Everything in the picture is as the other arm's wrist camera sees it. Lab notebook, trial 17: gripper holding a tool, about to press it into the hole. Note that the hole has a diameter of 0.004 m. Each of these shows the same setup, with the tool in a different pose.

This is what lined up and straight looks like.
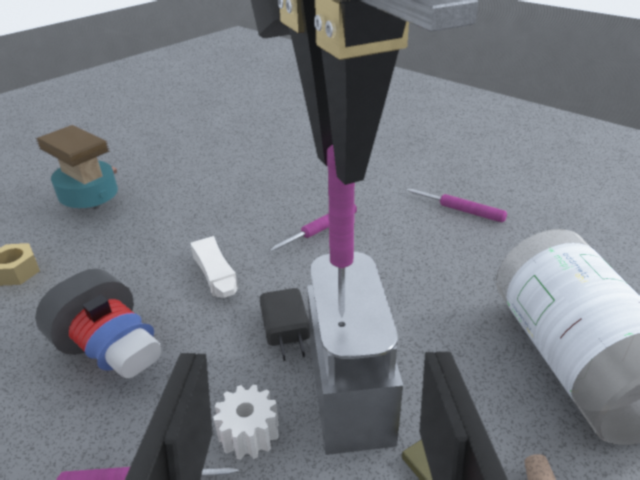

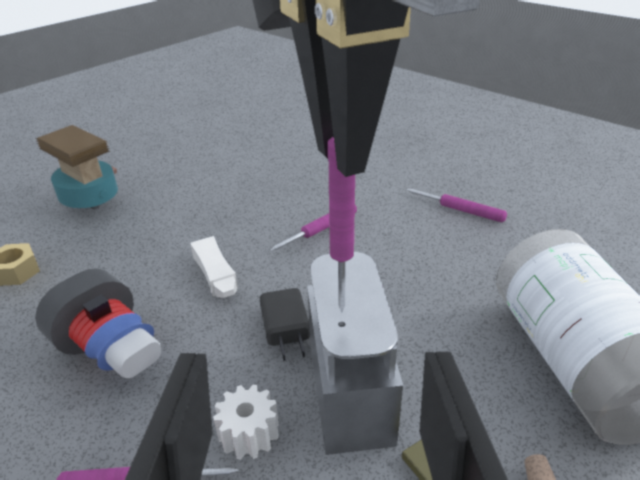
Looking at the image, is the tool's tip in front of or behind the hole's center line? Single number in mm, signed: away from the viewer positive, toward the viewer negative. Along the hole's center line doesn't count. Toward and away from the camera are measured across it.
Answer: 0.0
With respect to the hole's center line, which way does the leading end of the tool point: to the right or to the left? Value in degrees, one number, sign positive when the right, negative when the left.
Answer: -0.2
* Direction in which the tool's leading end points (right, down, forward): [0.02, 0.81, 0.59]

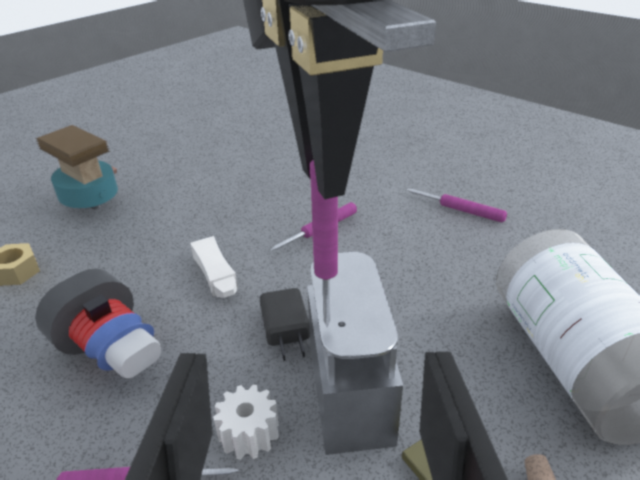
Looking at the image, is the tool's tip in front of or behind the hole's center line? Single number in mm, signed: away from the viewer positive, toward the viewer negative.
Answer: -3.1
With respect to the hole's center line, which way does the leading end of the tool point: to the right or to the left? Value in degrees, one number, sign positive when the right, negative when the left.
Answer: -0.3
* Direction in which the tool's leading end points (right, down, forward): [0.02, 0.79, 0.61]

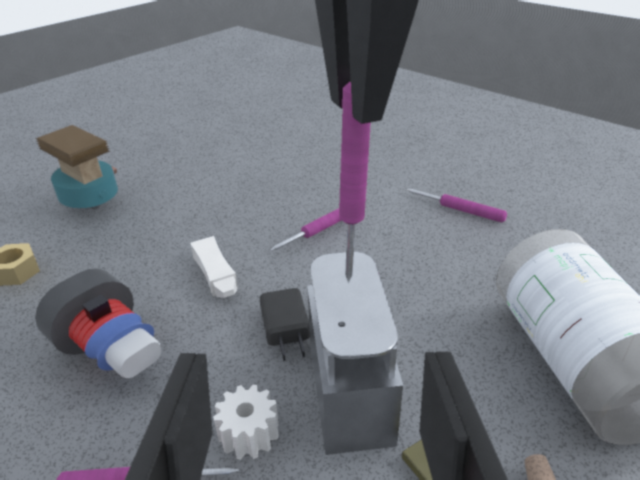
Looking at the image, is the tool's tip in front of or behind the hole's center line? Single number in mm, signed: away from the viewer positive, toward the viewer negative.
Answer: -2.7
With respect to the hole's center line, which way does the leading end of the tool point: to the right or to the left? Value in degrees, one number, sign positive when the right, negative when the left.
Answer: -1.9
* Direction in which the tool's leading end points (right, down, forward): [-0.01, 0.82, 0.57]

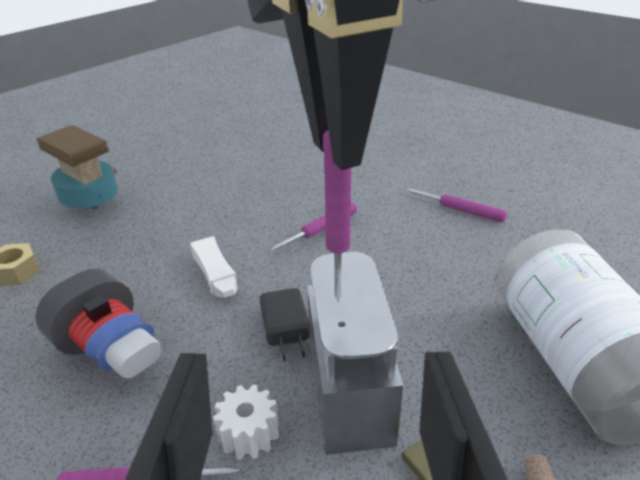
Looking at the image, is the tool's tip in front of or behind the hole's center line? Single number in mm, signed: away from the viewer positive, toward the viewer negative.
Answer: 3.3
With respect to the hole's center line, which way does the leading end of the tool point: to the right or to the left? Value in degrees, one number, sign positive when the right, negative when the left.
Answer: -0.3
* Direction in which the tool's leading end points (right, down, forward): [0.02, 0.77, 0.63]

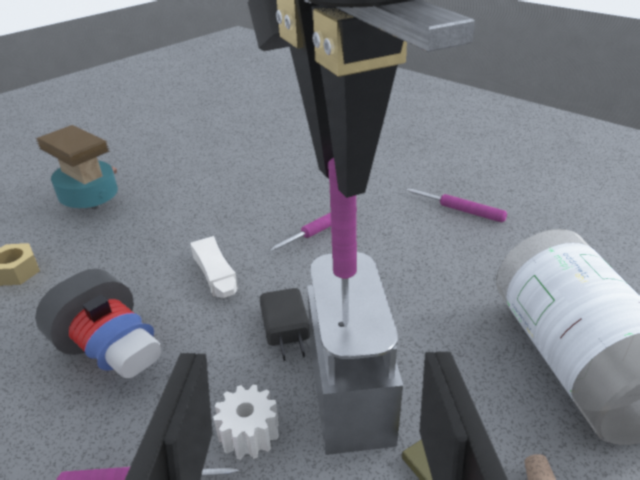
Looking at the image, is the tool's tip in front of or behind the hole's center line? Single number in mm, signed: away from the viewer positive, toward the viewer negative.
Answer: -2.4
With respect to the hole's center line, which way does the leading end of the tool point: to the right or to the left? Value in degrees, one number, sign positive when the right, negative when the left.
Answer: 1.0
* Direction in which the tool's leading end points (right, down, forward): [0.04, 0.81, 0.59]

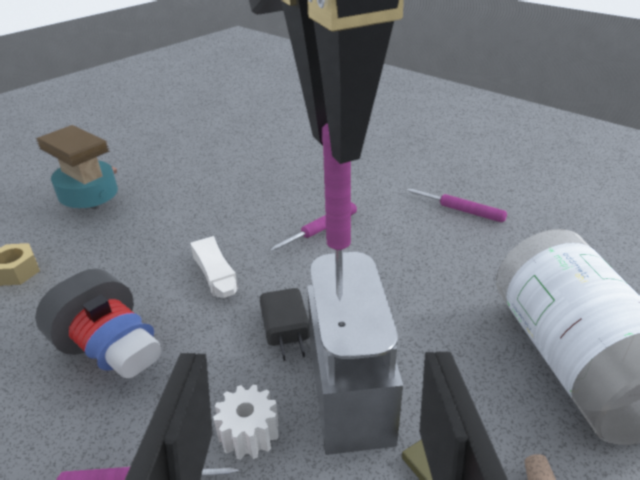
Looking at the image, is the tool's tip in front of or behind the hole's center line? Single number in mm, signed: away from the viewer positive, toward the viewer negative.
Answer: 1.8
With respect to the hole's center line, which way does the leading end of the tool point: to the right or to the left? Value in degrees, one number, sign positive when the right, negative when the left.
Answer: 0.5
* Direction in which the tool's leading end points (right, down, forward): [0.04, 0.79, 0.61]
